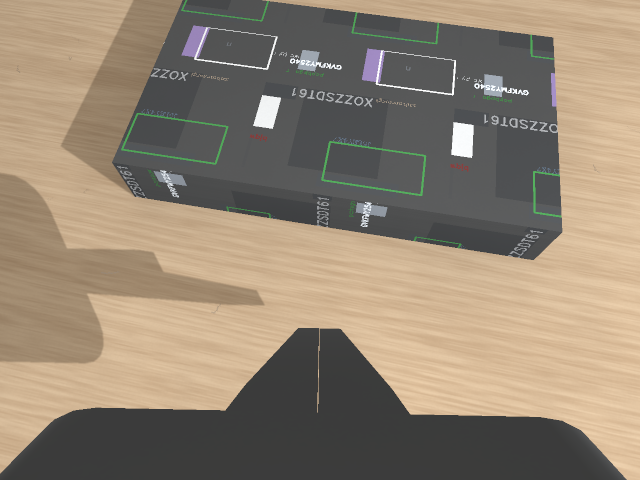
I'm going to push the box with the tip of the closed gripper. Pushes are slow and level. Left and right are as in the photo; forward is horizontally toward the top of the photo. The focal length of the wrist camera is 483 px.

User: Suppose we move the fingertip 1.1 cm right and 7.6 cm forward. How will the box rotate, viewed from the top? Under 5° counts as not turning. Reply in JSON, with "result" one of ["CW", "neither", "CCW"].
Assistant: {"result": "neither"}

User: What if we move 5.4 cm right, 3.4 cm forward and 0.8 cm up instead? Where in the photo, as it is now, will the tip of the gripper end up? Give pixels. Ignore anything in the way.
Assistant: (467, 235)

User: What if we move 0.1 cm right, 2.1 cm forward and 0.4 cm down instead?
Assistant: (321, 280)

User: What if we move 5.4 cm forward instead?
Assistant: (319, 198)

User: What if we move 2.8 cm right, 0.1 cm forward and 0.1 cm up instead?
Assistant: (400, 329)

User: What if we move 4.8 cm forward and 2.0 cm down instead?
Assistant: (319, 234)

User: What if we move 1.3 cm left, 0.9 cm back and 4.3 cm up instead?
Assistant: (270, 323)

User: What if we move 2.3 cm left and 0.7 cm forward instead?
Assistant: (253, 312)
